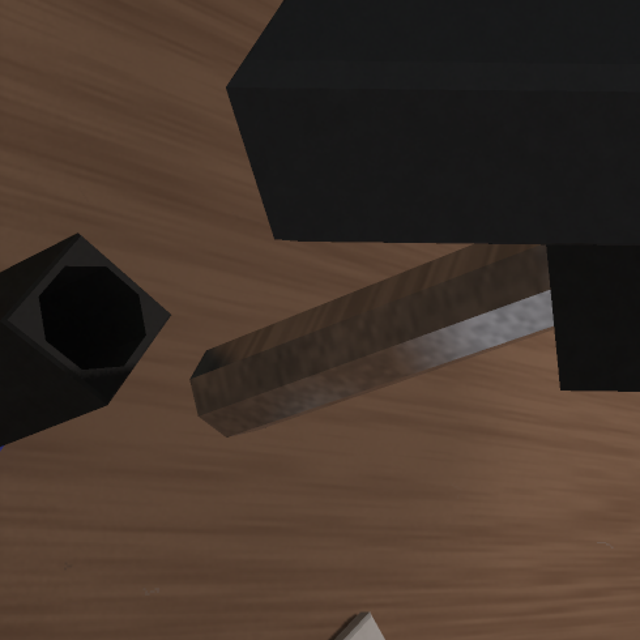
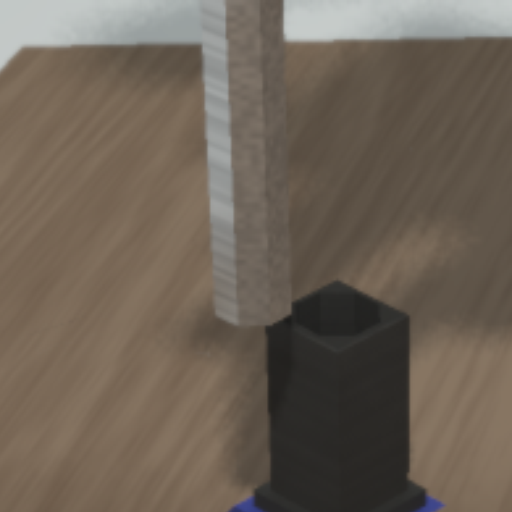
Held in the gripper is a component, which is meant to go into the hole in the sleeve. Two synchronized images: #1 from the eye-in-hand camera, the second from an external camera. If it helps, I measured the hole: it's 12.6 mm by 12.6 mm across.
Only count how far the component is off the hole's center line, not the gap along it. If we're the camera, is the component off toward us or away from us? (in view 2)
toward us
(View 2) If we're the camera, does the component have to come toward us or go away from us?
away from us
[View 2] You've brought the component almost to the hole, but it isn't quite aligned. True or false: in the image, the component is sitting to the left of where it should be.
True
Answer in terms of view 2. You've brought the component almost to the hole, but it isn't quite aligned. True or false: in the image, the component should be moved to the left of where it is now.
False
